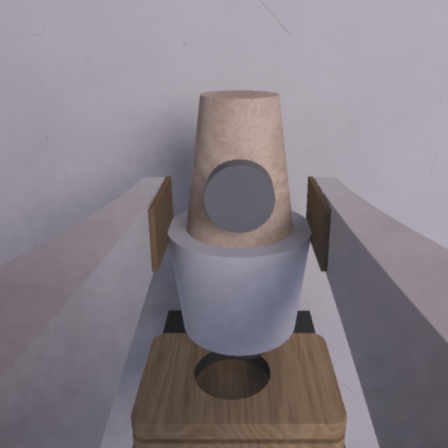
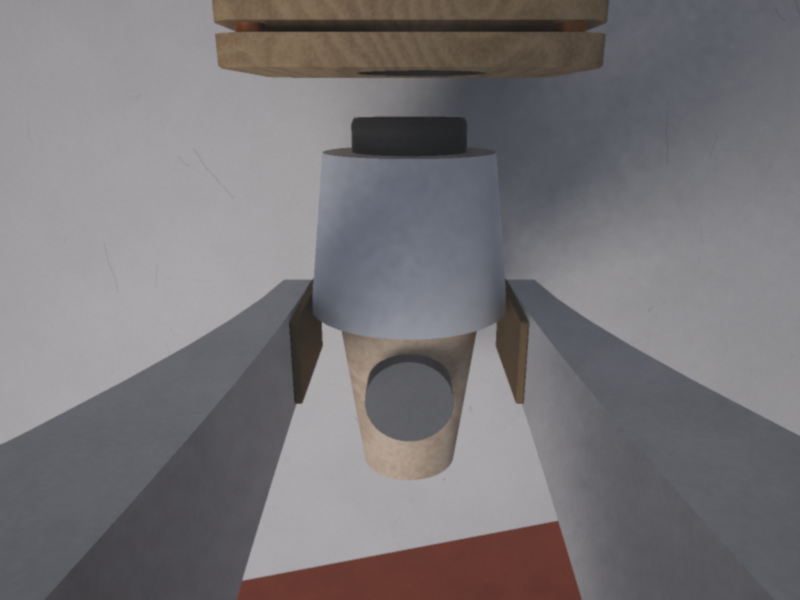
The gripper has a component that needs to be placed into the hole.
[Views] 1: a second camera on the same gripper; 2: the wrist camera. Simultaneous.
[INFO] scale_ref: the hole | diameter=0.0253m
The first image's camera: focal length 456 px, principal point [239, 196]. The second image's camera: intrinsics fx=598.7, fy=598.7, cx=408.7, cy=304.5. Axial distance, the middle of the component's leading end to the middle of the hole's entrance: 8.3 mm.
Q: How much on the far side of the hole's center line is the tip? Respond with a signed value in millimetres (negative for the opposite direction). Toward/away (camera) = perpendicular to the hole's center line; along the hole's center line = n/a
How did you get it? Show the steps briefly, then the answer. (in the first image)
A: The first image: tip at [239, 337], hole at [232, 371]
The second image: tip at [409, 117], hole at [421, 73]
Let g be the gap along the axis, d the offset away from the first image's camera, and s the offset to the right in the first image
s ≈ 2.4 mm
In the first image it looks 10.8 mm out along the axis: 0.77 g + 0.64 d - 0.01 s = 10.8
In the second image it looks 8.6 mm out along the axis: 1.0 g + 0.04 d = 8.6
Solving: g = 8.3 mm, d = 6.9 mm
Final answer: 6.9
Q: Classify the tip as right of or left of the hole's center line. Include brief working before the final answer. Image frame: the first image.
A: Tip at [239, 337], hole at [232, 371]
Gap along the axis ≈ 8.3 mm
Pushed straight in, it lands at [239, 357]
Its miss has a component of 7.2 px right
Scale that way ≈ 2.96 px/mm
Offset = 7.2 / 2.96 = 2.4 mm
Final answer: Right
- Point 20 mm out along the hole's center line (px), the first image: [232, 319]
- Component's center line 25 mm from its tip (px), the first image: [239, 271]
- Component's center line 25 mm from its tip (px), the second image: [409, 235]
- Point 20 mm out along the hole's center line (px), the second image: [420, 178]
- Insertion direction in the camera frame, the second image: [0.00, -0.95, -0.32]
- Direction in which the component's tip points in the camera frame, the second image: [0.00, -0.95, -0.32]
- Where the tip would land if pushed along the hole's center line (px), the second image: [409, 75]
